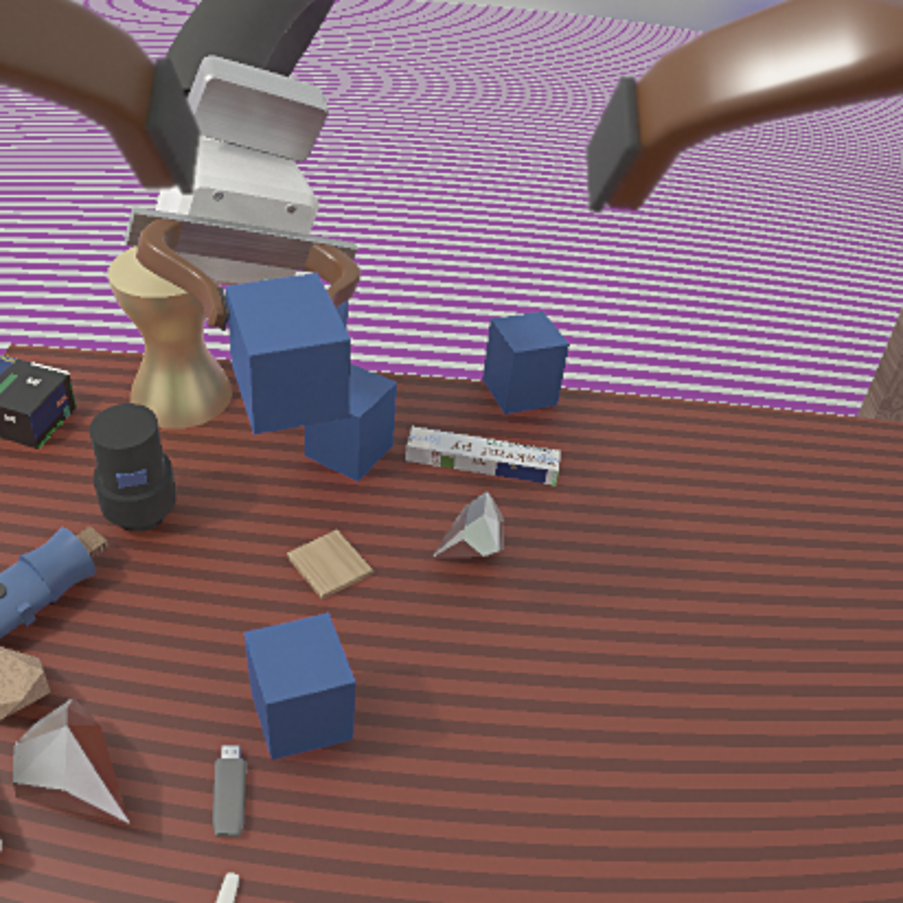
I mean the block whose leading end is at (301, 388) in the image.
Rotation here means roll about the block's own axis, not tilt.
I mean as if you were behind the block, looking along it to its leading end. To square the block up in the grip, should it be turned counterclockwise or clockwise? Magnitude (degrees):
19 degrees counterclockwise

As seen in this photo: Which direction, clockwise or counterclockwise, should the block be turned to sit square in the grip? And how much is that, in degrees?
19 degrees clockwise
